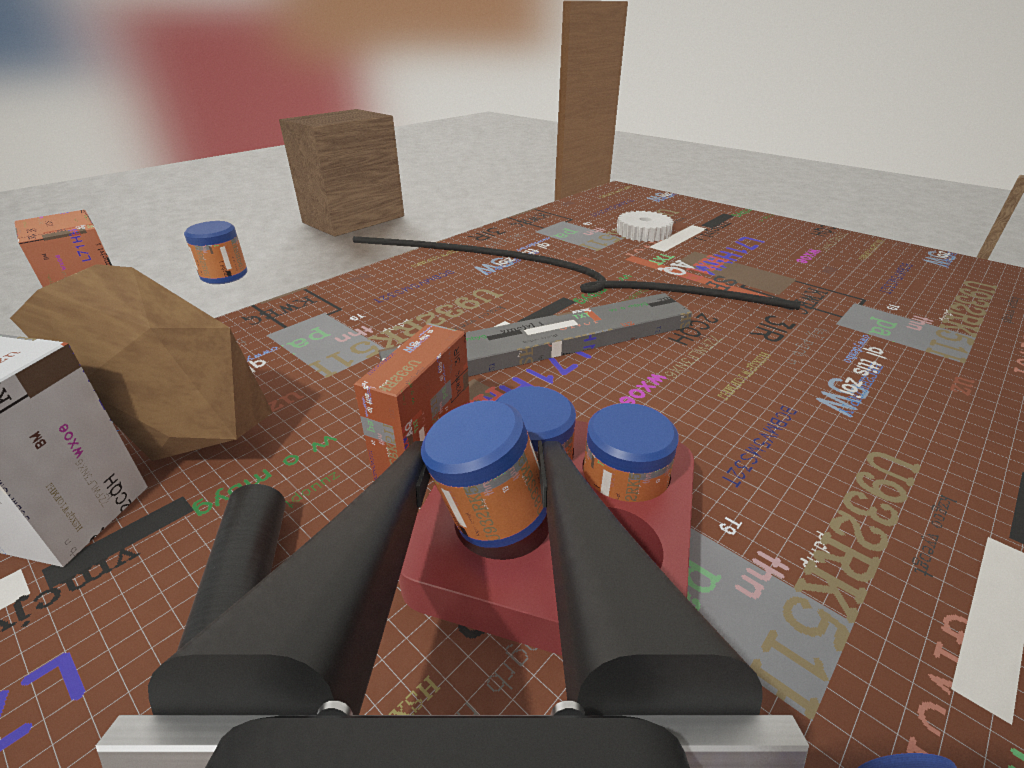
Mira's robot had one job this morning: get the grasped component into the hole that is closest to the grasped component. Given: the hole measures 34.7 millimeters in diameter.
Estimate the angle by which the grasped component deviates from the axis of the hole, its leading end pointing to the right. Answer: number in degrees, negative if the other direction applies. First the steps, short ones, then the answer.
Leading end at (504, 511)
30 mm back along its center line: (477, 448)
If it were straight, that would be at (503, 446)
The difference has a component of 26.4 px to the left
At about 3.15 px/mm, that's 26.4 / 3.15 = 8.4 mm
Its tail end leans asin(8.4 / 30) = 16° that way, so its leading end points to the right
=> 16
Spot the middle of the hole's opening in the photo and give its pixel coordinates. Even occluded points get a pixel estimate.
(502, 519)
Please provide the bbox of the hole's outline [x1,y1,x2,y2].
[454, 484, 550, 559]
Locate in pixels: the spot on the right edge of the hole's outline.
(551, 518)
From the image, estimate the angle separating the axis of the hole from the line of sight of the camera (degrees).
41
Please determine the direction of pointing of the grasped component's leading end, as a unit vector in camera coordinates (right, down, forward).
[0.28, 0.79, 0.54]
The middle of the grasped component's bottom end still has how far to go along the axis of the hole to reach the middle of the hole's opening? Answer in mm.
5.9 mm
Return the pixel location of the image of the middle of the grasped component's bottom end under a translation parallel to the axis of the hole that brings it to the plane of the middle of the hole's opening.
(504, 522)
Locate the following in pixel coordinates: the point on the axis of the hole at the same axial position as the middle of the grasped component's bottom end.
(502, 507)
